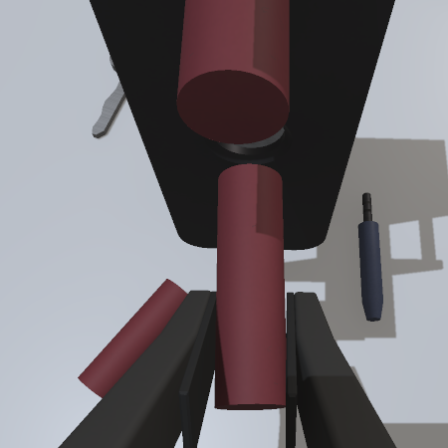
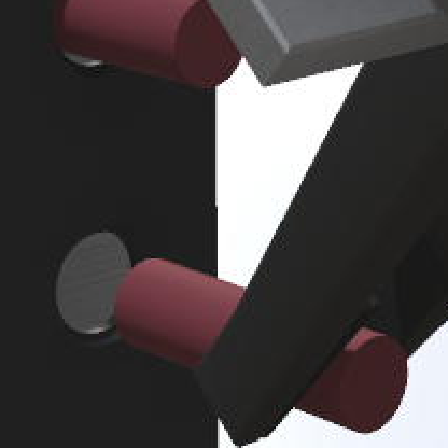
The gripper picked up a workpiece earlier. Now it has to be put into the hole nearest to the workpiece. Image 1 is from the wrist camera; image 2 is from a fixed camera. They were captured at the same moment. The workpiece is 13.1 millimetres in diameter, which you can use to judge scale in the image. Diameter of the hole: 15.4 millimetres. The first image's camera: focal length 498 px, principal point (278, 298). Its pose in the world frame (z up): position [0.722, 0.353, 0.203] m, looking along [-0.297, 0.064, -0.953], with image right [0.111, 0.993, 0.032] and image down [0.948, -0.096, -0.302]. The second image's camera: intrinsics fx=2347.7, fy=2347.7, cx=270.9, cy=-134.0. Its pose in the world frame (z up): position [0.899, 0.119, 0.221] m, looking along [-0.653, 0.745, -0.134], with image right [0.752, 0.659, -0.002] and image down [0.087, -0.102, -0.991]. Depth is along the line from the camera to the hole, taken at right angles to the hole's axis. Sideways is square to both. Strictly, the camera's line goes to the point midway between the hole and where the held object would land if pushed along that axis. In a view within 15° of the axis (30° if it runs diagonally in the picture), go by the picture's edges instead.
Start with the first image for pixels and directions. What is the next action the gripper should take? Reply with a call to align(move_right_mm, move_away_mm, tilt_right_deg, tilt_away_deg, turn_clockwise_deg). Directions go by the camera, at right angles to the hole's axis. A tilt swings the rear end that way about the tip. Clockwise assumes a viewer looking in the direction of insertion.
align(-0.7, -0.4, -2, 0, 0)
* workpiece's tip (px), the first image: (250, 181)
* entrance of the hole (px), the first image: (248, 140)
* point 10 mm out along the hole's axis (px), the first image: (246, 182)
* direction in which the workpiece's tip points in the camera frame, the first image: [-0.02, -0.96, 0.29]
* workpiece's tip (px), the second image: (148, 302)
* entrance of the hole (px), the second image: (104, 285)
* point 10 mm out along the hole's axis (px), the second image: (146, 301)
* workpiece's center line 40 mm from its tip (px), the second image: (343, 373)
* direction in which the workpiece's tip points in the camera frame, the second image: [-0.69, -0.10, 0.72]
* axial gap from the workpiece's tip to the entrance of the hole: 10 mm
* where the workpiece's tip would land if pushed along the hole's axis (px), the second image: (107, 287)
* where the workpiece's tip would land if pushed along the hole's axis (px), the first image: (251, 141)

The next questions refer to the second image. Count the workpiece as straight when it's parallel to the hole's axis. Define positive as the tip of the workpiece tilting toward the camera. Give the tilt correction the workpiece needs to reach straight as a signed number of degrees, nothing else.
-1.7

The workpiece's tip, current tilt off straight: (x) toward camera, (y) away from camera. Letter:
x
